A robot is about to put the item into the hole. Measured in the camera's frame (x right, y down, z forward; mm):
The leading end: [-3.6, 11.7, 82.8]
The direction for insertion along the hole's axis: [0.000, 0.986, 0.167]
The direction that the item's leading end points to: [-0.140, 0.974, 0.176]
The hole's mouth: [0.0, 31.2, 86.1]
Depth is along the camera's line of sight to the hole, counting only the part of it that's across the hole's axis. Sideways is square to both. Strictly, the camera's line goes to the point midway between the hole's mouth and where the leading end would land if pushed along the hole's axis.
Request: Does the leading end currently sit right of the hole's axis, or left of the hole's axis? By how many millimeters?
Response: left, 4 mm
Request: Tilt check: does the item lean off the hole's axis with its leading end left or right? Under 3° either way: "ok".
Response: left
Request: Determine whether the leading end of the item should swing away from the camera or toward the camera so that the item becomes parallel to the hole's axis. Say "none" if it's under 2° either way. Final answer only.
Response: none
